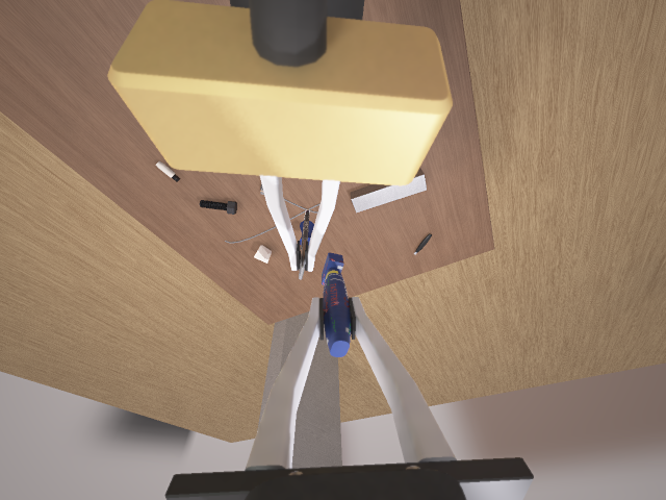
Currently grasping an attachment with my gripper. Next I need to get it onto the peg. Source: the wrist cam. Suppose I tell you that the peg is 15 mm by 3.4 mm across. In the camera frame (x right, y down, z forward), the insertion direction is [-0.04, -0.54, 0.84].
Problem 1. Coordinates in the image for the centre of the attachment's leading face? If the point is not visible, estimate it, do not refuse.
(331, 265)
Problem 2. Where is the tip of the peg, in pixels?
(301, 273)
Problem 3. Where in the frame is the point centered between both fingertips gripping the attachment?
(335, 306)
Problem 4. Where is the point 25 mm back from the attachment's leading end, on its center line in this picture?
(333, 283)
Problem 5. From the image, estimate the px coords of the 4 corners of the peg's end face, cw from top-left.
(301, 267), (303, 267), (301, 279), (299, 279)
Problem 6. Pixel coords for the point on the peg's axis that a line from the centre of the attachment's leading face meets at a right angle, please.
(301, 274)
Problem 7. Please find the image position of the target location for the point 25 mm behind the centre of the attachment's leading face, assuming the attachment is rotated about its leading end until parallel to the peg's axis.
(333, 285)
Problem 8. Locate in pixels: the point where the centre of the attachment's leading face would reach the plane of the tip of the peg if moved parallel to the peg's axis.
(331, 264)
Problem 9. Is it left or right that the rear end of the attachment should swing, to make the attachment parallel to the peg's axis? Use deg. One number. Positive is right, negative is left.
-1
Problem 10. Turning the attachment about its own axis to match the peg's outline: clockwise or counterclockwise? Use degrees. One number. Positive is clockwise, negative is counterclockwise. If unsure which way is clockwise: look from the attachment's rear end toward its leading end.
-2
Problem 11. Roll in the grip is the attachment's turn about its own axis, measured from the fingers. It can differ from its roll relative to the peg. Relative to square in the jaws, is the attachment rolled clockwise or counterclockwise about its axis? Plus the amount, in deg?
15 degrees clockwise
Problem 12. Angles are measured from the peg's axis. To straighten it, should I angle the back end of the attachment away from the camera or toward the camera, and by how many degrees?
Away from the camera, 4 degrees
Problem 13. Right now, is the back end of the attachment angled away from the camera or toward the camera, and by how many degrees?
Toward the camera, 4 degrees
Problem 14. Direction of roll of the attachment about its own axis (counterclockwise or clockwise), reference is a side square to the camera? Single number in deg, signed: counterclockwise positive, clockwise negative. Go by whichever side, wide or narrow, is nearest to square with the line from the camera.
-20
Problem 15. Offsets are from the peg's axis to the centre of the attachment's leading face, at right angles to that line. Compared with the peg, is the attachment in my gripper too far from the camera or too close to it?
It's too close to the camera.
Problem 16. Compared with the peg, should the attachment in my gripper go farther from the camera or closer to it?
It should go farther from the camera.
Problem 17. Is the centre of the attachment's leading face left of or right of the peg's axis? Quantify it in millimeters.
25 mm right
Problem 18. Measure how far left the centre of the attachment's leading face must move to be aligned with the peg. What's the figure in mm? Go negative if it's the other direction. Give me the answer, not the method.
25
